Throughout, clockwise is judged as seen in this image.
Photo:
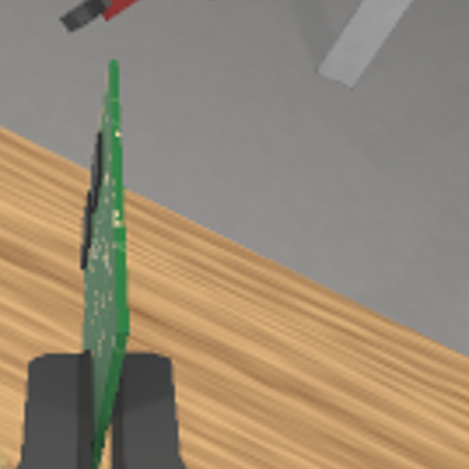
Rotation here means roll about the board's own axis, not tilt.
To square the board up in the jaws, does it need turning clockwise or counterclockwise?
Counterclockwise
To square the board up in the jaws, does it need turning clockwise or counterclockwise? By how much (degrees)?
Counterclockwise, 8°
